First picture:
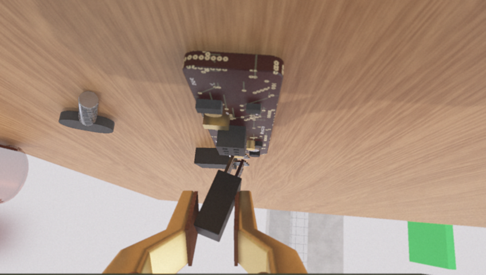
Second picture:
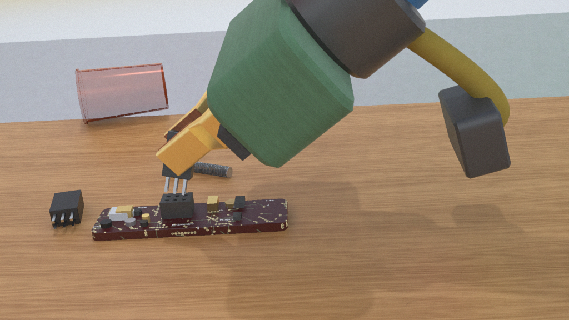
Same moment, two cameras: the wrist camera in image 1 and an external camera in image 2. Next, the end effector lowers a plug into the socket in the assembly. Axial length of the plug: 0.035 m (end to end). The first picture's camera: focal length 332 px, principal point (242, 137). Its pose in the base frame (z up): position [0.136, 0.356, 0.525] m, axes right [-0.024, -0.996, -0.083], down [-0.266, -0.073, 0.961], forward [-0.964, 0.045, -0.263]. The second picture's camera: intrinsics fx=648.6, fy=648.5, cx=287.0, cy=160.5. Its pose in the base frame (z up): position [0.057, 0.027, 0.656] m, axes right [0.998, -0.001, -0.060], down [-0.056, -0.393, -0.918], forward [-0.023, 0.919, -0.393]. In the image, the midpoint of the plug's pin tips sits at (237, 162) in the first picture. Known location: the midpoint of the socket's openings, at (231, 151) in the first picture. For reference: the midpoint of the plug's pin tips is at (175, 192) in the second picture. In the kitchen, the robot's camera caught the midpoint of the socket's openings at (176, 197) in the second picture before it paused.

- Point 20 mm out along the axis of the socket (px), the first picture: (227, 194)
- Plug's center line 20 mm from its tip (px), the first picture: (220, 201)
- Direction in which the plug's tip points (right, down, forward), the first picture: [0.36, -0.82, 0.44]
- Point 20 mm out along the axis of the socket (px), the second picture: (171, 166)
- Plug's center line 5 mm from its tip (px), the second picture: (176, 184)
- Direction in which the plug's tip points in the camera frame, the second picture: [-0.16, 0.98, 0.12]
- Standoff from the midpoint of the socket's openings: 4.9 mm
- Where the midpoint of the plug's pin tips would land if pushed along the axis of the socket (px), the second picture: (176, 200)
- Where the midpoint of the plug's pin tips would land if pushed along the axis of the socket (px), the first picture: (238, 152)
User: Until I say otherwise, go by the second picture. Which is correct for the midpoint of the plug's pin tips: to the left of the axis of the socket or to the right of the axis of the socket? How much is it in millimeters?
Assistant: 0.3 mm left
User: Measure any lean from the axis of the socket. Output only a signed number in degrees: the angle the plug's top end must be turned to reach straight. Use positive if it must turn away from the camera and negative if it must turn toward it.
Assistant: -13
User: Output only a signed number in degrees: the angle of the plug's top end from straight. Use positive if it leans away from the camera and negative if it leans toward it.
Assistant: 13
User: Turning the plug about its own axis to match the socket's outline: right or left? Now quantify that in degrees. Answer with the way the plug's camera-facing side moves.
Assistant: 1° right
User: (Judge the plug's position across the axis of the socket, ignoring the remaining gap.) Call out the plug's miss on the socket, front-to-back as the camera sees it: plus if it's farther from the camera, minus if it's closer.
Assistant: -3.5 mm
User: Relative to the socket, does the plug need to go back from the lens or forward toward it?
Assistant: Back from the lens, 3.5 mm.
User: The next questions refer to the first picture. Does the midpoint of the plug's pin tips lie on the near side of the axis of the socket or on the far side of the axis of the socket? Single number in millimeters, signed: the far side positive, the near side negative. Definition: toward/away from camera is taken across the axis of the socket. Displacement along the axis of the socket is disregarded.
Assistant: -0.7
